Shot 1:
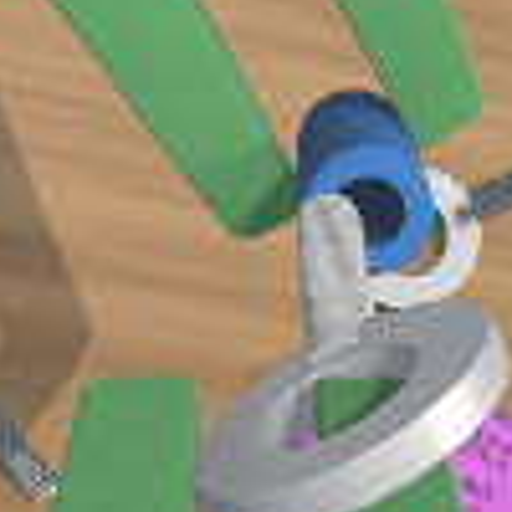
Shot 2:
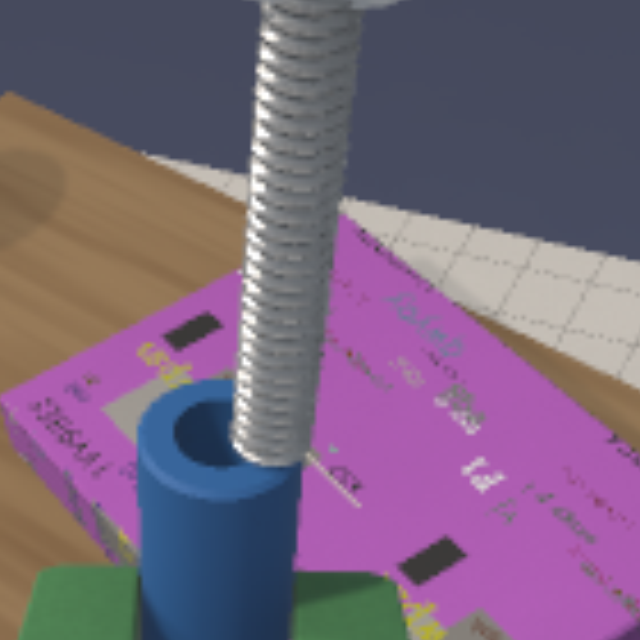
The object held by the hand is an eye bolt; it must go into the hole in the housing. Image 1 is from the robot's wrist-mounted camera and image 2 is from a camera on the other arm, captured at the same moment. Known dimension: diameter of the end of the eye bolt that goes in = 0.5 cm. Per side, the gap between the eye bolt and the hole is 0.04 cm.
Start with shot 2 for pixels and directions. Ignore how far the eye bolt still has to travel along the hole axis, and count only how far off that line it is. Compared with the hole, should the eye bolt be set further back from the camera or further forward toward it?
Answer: Further back

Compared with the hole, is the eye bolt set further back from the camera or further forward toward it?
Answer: Further forward

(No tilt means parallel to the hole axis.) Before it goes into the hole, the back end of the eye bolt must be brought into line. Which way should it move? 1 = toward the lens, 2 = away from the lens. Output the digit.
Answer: 1

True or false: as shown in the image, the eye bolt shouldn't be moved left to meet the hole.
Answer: False

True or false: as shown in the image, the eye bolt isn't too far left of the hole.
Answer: True
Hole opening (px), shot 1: (368, 212)
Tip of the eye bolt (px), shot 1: (328, 223)
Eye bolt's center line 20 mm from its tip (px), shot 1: (337, 311)
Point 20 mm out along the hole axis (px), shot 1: (384, 284)
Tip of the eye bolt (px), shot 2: (271, 440)
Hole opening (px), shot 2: (220, 432)
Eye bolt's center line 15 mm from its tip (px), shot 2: (291, 231)
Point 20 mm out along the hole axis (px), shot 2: (227, 151)
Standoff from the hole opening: 0 mm
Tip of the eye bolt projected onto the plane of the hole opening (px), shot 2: (271, 444)
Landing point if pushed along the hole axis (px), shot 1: (328, 222)
